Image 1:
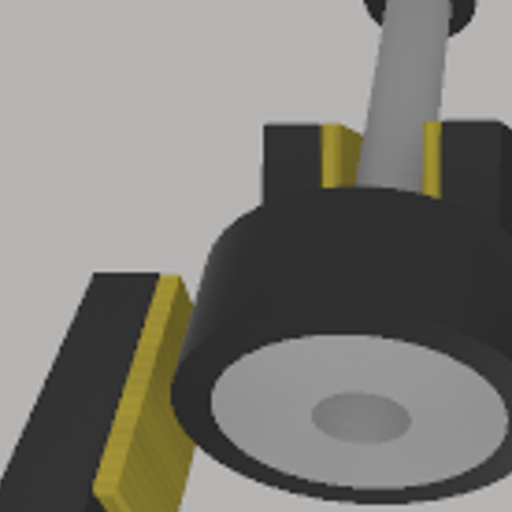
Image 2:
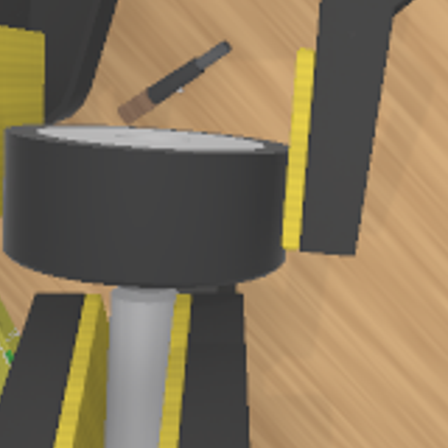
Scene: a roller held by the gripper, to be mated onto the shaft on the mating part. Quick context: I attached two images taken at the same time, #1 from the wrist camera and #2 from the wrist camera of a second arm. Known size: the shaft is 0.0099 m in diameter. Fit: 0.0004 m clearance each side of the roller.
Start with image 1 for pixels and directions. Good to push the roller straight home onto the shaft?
Yes. It's lined up and straight, so slide it straight on.
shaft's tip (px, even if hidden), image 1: [383, 264]
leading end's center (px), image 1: [378, 295]
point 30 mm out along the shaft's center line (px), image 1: [351, 490]
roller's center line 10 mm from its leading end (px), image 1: [368, 365]
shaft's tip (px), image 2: [145, 285]
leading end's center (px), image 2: [147, 253]
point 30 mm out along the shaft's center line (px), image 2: [156, 77]
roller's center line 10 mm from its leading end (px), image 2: [151, 185]
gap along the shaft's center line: 4.8 mm
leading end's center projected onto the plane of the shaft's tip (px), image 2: [145, 285]
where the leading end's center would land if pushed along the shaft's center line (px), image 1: [382, 263]
